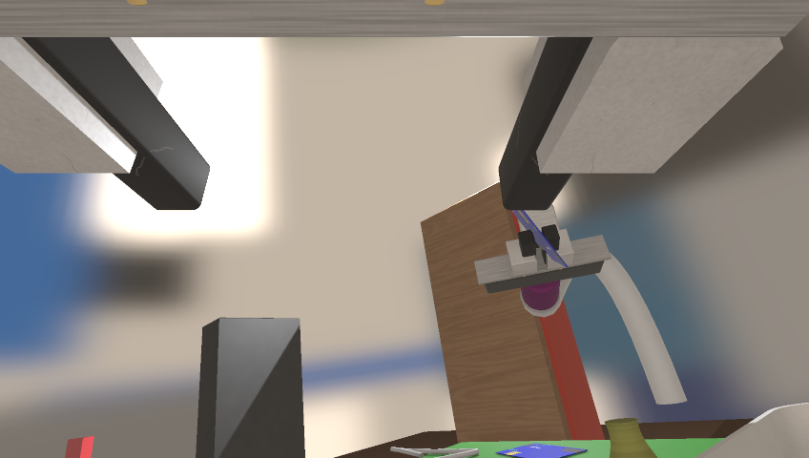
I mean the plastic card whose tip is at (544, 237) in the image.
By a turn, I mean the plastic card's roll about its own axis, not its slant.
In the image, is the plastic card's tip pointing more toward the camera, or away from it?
toward

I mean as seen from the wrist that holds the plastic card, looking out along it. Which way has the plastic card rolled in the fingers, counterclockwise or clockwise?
clockwise

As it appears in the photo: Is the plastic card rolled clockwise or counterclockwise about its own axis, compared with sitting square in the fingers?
counterclockwise

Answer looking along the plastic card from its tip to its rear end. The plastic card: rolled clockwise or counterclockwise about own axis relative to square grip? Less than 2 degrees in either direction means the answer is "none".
counterclockwise
